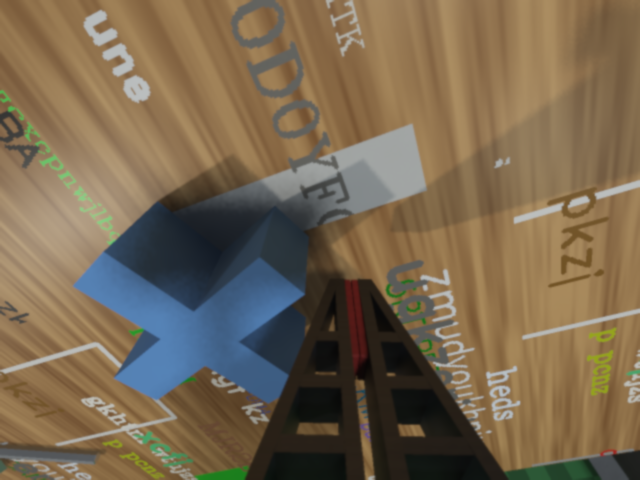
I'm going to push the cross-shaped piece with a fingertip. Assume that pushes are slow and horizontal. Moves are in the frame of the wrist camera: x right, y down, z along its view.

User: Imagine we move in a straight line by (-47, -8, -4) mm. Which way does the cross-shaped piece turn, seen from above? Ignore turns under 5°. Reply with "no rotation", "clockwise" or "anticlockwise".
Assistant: anticlockwise

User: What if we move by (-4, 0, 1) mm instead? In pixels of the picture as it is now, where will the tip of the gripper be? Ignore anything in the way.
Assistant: (337, 289)

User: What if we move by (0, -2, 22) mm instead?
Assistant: (344, 275)

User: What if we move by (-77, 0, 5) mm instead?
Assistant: (107, 287)

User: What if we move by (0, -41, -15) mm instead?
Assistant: (355, 139)
